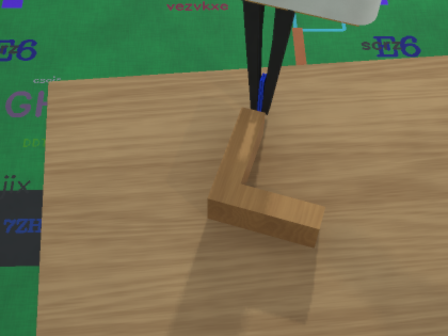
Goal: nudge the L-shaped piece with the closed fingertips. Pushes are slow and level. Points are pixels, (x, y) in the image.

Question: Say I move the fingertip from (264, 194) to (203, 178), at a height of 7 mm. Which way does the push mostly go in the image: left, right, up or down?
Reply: left

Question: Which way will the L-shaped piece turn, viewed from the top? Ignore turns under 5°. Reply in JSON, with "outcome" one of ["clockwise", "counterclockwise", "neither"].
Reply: {"outcome": "neither"}
